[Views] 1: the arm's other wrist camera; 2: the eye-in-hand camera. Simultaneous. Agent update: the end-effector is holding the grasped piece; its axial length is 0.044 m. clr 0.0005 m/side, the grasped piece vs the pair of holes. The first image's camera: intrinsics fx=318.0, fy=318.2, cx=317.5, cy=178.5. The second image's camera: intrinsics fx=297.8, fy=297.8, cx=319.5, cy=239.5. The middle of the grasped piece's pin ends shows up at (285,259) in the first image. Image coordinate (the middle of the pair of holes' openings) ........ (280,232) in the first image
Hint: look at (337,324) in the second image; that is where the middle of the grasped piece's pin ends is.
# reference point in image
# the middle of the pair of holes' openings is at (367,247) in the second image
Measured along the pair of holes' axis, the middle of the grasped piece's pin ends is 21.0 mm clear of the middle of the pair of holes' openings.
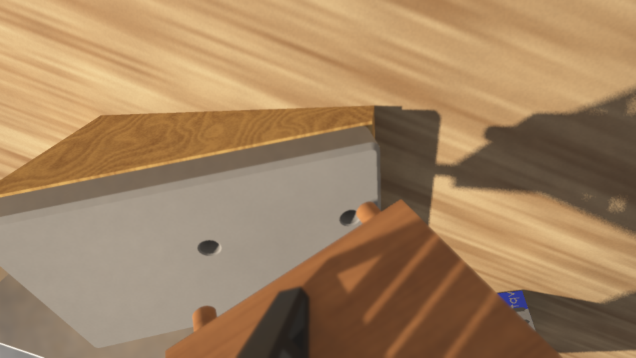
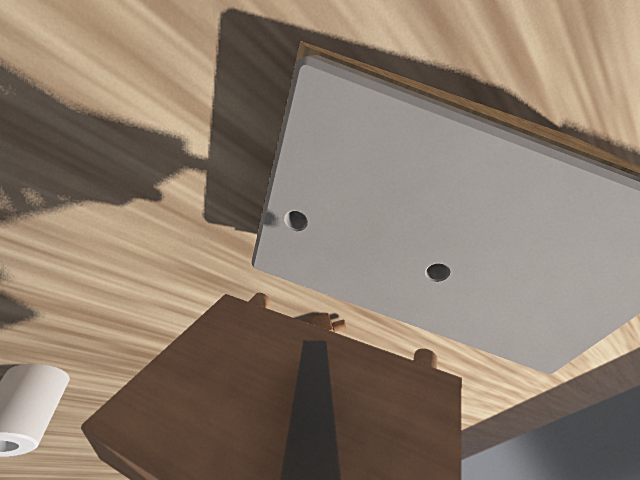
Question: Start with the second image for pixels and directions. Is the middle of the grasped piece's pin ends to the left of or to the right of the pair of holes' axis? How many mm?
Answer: 5.4 mm left
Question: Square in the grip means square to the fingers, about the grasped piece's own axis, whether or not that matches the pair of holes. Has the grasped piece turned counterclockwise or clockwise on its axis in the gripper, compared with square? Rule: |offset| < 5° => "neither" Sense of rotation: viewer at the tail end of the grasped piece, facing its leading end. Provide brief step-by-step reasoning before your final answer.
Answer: Across its leading end, its midline runs from (256,296) to (437,358)
Square in the fingers, that would run from (255,294) to (436,360)
So it's rolled about 1° counterclockwise
=> neither
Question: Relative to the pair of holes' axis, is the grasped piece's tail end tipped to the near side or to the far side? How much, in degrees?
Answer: 4° to the near side
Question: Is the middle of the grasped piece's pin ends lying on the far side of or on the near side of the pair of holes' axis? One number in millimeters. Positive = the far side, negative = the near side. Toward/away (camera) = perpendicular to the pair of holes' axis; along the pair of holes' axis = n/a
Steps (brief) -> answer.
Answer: The second image: leading end at (337,324), pair of holes at (367,247)
The first image: leading end at (285,259), pair of holes at (280,232)
Let g be the gap along the axis, d the offset away from the second image's camera, and s the offset to the right in the second image
s ≈ -5.4 mm
In the second image it looks 20.8 mm out along the axis: 0.56 g + 0.82 d + 0.04 s = 20.8
In the first image it looks 6.3 mm out along the axis: 0.71 g - 0.65 d + 0.28 s = 6.3
Solving: g = 21.2 mm, d = 11.1 mm
=> 11.1
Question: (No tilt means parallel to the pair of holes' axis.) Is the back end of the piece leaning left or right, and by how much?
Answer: Left, 13°
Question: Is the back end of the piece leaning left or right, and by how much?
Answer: Left, 13°
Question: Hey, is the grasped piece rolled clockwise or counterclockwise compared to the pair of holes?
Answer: counterclockwise
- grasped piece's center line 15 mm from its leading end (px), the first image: (309,312)
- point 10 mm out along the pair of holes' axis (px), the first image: (283,257)
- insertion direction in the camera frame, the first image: [-0.16, -0.58, 0.80]
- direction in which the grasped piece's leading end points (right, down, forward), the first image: [-0.39, -0.53, 0.76]
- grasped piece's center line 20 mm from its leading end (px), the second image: (304,389)
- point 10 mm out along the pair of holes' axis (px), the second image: (365,267)
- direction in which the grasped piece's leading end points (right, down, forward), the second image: [0.39, -0.44, 0.81]
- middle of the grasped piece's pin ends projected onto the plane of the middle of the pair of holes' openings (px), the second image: (345,273)
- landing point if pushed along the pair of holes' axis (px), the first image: (280,202)
